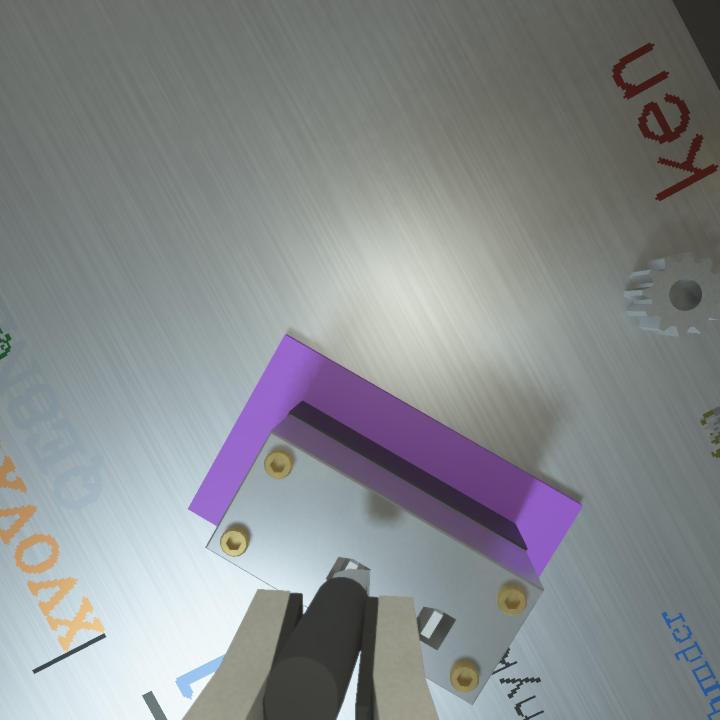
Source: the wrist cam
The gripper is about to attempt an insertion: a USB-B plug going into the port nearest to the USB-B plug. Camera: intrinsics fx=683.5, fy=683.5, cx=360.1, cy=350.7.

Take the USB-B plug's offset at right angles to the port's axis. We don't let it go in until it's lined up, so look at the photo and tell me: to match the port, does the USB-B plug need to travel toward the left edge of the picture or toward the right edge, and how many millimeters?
Toward the left edge, 1.6 mm

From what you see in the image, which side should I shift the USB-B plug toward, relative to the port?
The left

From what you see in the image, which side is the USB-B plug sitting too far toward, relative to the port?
The right

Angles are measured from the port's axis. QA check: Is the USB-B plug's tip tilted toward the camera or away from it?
The tip is tilted 3.6° away from the camera.

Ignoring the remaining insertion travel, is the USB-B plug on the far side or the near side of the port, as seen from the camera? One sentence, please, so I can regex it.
It is on the near side.

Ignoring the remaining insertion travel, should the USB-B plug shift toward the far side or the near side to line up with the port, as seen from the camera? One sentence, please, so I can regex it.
It should shift toward the far side.

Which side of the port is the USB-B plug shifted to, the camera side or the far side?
The camera side, 5.0 mm.

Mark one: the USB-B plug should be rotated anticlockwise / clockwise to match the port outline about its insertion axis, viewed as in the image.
clockwise

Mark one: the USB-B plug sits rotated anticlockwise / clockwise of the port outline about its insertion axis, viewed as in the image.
anticlockwise

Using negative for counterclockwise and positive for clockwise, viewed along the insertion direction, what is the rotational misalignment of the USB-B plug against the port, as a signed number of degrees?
-28.4°

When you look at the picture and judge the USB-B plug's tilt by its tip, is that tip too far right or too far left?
The tip is too far right.

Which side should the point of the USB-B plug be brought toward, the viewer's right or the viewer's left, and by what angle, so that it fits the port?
The viewer's left, 4.5°
